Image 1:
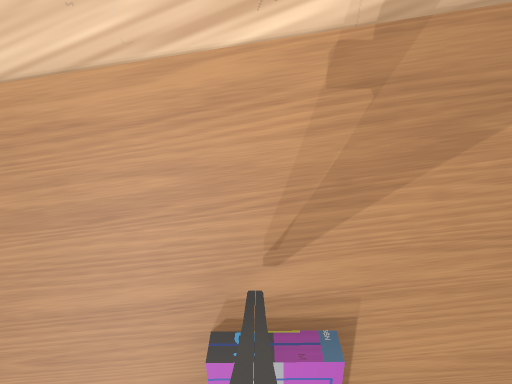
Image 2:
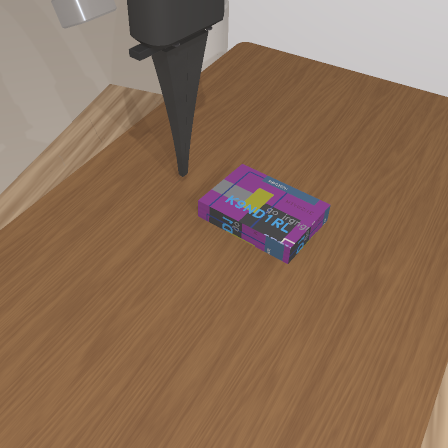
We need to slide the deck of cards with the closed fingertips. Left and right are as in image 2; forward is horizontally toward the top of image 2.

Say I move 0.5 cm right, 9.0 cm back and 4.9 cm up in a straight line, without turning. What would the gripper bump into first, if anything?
Nothing
